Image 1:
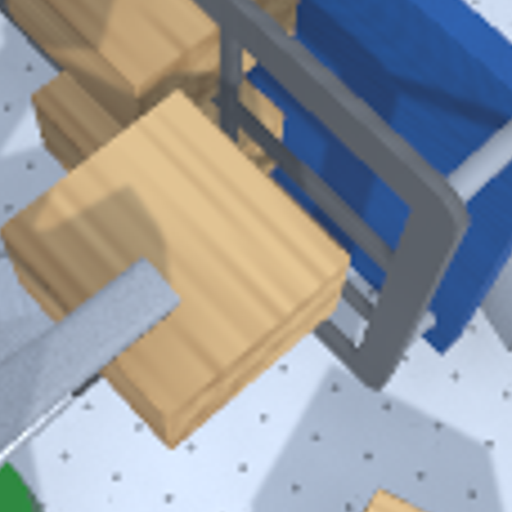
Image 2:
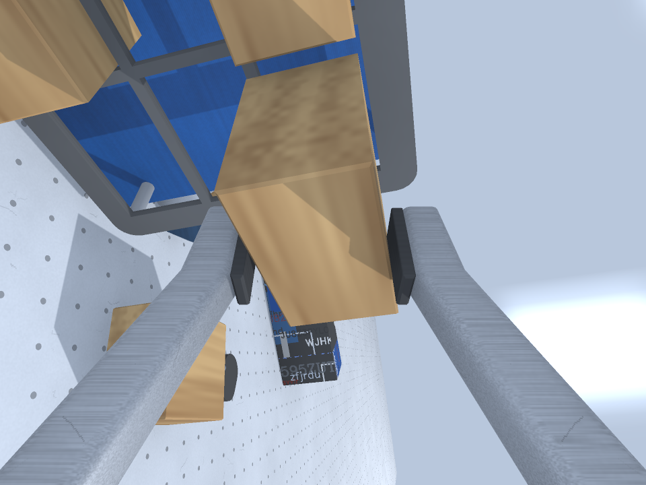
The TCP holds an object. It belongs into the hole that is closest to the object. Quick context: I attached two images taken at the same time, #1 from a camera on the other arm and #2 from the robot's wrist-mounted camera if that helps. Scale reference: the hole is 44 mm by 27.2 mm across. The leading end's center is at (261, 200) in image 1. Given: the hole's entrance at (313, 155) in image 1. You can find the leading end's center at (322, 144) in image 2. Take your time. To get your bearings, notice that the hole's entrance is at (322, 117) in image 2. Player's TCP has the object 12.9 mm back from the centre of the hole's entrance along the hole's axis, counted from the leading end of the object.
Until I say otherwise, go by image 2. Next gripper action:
It's lined up and straight, so push it straight in.
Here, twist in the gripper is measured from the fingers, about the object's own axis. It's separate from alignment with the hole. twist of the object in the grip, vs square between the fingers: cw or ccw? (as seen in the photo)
ccw
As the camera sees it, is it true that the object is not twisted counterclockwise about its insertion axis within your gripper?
No
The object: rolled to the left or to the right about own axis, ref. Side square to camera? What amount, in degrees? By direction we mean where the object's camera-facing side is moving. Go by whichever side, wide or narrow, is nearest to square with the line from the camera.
left, 13.5 deg
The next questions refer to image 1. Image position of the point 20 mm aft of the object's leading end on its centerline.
(176, 270)
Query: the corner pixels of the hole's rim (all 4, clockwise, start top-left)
(232, 38), (411, 208), (389, 266), (229, 110)
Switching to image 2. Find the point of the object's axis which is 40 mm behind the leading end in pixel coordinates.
(321, 263)
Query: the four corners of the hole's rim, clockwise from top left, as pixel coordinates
(249, 51), (357, 24), (380, 170), (297, 186)
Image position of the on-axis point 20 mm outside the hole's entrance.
(322, 160)
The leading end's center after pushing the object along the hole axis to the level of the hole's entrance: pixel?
(322, 118)
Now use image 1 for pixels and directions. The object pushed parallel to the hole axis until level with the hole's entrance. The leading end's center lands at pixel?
(314, 156)
